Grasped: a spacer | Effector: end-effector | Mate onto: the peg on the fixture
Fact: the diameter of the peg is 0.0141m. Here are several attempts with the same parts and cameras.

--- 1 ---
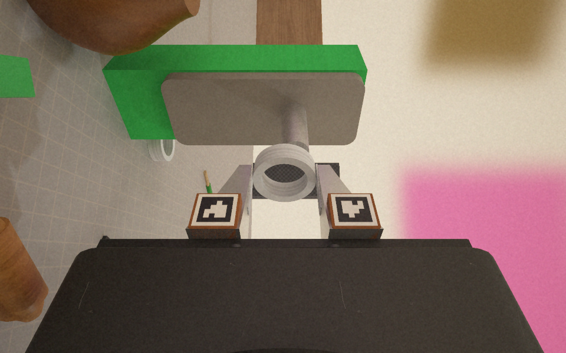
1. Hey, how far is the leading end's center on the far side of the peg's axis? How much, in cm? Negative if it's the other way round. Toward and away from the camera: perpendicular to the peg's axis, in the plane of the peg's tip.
0.50
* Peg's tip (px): (295, 152)
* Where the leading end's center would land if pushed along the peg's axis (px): (284, 160)
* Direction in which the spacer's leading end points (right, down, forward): [0.01, -0.70, 0.71]
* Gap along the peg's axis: 0.52 cm

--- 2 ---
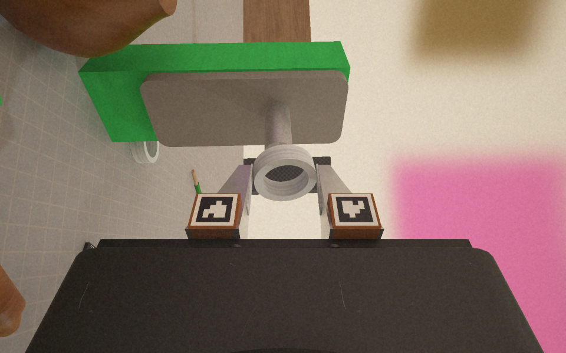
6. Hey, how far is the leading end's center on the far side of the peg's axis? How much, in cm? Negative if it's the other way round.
0.60
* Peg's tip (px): (278, 153)
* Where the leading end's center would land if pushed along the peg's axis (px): (283, 162)
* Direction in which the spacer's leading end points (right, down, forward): [-0.11, -0.74, 0.67]
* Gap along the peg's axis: 0.34 cm
